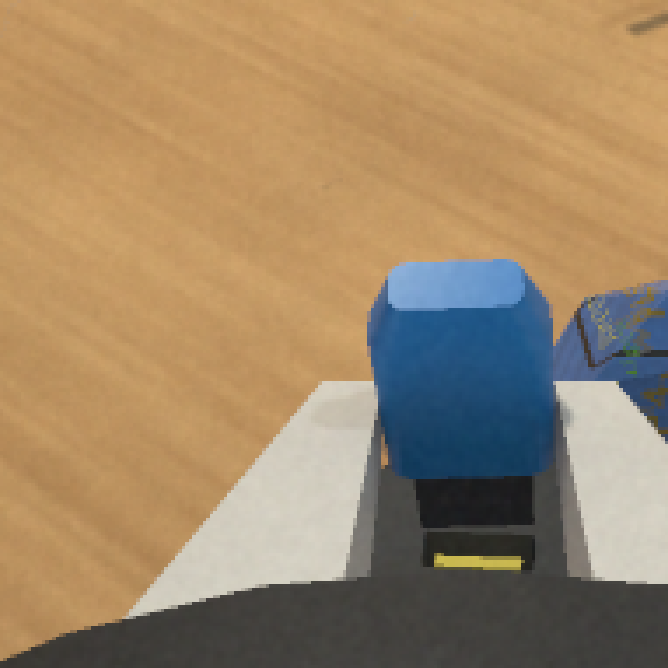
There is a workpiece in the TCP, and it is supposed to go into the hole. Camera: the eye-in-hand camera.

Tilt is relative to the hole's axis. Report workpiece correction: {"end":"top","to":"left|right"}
{"end":"top","to":"right"}
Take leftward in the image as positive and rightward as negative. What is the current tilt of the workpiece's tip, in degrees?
-2.6°
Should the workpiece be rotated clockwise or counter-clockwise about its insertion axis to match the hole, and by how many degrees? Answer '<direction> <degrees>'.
clockwise 3.4
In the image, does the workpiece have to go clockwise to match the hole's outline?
Yes.
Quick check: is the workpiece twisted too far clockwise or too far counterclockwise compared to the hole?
counterclockwise
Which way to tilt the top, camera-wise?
Away from the camera.
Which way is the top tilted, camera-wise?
Toward the camera.
